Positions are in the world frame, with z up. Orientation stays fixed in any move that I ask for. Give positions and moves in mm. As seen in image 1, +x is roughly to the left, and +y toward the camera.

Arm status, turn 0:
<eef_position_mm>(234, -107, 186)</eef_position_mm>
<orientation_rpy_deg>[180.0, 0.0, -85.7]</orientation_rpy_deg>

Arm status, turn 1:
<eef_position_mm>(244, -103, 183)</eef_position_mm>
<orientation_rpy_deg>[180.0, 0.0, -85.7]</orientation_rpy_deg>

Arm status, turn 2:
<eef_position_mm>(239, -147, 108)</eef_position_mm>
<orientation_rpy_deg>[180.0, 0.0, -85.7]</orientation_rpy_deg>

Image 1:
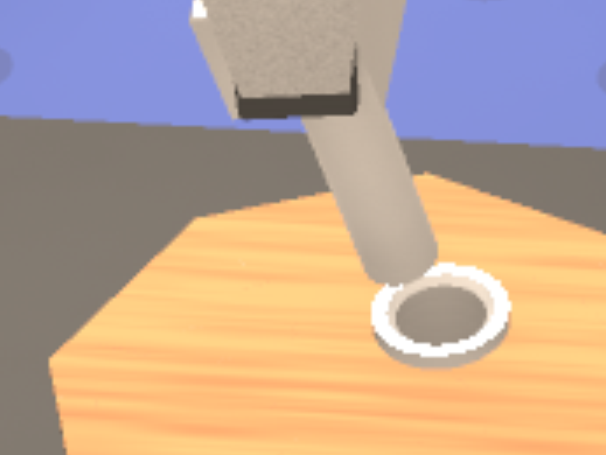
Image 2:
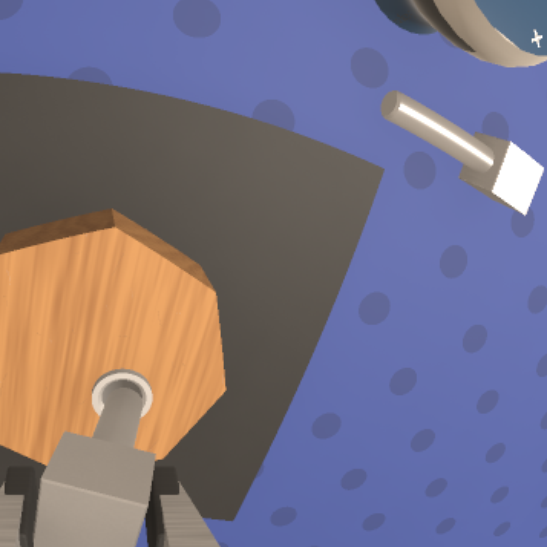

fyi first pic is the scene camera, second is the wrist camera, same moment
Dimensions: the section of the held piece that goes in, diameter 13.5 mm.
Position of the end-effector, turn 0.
(234, -107, 186)

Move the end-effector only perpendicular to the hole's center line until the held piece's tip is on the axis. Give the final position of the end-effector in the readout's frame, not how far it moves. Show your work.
Now at (239, -147, 108)
Move by (-6, 0, 0)
x: 239 - 6 = 233
y: -147 + 0 = -147
z: 108 + 0 = 108
Answer: (233, -147, 108)

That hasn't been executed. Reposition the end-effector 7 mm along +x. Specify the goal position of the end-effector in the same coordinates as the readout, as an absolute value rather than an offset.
(246, -147, 108)
